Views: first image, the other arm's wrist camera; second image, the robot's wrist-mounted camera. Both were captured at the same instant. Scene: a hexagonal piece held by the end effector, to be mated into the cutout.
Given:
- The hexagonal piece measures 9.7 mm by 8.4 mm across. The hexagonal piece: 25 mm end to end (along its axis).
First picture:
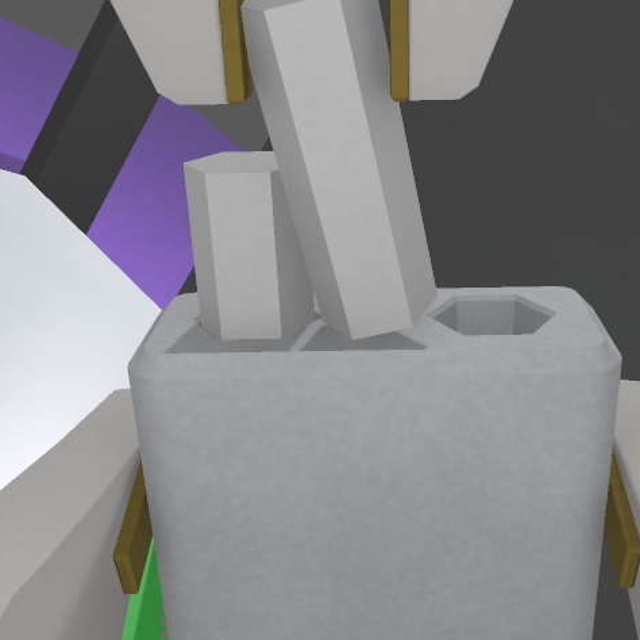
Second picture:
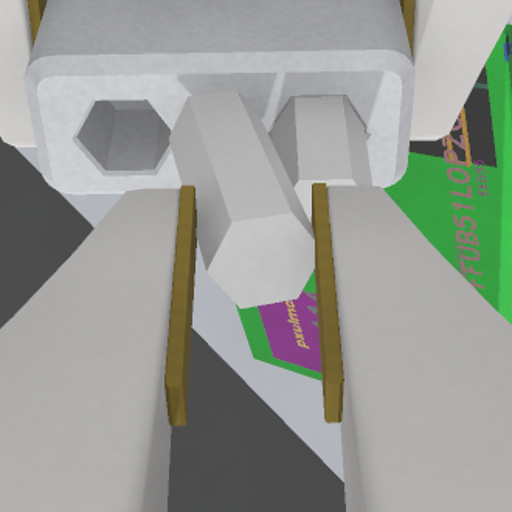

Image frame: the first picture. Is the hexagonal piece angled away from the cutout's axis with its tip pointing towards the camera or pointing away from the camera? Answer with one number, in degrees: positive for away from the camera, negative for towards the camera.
10

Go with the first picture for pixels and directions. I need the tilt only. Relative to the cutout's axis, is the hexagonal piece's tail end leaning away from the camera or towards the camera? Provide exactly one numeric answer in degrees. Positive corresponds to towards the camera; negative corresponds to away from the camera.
10
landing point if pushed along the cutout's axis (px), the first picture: [379, 322]
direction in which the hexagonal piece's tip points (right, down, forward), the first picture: [0.21, 0.80, 0.56]

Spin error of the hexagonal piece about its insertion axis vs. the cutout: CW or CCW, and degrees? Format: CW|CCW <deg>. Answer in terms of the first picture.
CCW 2

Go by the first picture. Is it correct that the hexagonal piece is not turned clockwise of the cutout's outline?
Yes
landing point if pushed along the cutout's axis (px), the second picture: [216, 123]

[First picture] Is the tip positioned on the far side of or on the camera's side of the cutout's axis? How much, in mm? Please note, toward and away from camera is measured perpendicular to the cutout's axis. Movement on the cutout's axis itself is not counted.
2 mm to the camera's side

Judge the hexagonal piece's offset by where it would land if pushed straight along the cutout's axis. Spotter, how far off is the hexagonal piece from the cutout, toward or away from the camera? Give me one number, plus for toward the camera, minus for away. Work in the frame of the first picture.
+2 mm
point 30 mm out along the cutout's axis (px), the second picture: [91, 352]
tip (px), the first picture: [379, 308]
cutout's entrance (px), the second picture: [125, 138]
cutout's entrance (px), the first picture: [491, 313]
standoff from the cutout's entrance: 1 mm
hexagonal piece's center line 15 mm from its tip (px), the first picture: [336, 132]
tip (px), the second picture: [216, 131]
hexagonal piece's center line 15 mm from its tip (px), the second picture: [243, 202]
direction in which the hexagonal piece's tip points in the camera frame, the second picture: [-0.20, -0.50, 0.84]

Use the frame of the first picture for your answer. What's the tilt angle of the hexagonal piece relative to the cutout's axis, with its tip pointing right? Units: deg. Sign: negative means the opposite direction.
11

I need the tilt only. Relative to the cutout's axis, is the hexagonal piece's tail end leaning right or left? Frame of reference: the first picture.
left

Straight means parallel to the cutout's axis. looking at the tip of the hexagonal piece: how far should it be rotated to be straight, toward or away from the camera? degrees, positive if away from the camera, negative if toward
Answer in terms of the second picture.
-11°
